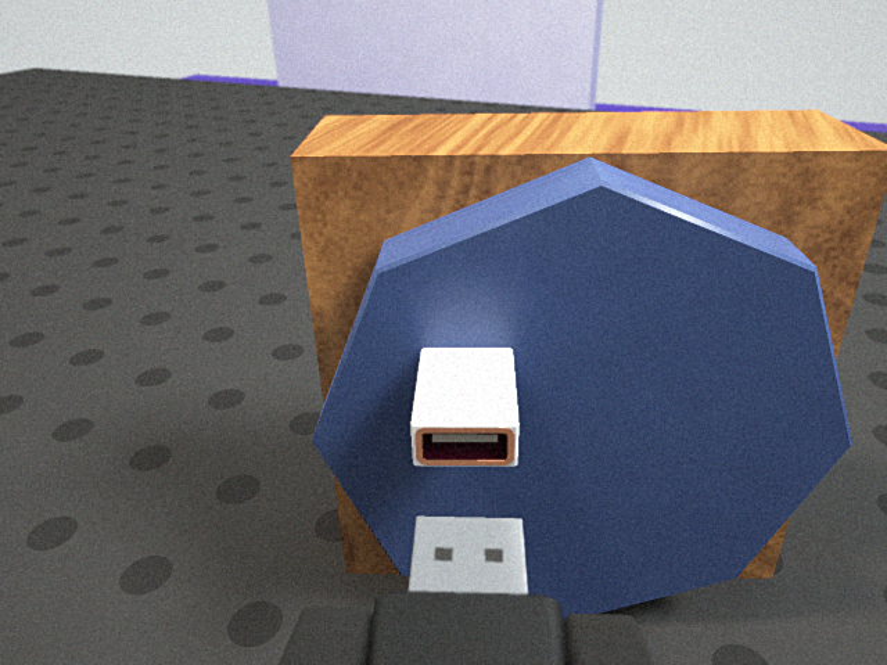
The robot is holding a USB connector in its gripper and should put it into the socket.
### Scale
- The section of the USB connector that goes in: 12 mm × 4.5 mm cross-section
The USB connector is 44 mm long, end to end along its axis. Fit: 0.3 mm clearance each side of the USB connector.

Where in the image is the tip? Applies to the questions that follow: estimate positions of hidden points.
(469, 530)

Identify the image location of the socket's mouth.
(464, 446)

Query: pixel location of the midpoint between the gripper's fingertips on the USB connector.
(467, 645)

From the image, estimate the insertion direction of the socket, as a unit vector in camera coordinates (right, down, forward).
[0.03, -0.49, 0.87]

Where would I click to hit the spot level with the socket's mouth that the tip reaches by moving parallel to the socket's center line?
(471, 412)

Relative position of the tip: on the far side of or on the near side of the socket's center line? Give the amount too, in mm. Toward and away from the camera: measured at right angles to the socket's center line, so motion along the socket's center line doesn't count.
Near side, 6.1 mm

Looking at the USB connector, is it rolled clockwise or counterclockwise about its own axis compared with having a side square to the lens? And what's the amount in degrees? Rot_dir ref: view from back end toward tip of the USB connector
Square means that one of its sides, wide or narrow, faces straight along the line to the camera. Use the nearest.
0 degrees

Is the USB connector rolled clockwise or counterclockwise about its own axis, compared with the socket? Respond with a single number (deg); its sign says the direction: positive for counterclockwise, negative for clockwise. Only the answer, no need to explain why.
-1

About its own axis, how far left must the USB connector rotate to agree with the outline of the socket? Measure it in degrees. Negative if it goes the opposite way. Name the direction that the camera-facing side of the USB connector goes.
1

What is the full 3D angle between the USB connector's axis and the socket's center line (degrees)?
0 degrees
